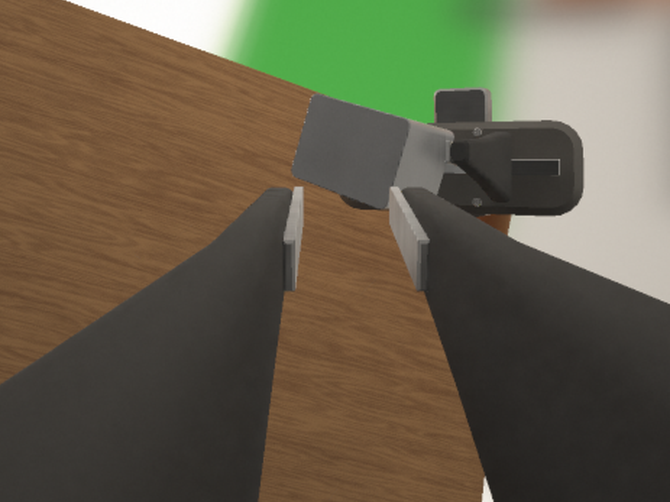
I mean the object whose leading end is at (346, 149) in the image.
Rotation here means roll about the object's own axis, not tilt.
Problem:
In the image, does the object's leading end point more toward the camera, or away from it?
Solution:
Toward

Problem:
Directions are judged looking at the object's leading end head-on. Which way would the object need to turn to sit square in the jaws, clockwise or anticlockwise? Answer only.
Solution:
Anticlockwise

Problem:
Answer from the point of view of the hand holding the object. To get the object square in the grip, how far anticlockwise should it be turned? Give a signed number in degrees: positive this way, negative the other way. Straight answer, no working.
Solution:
-17.0
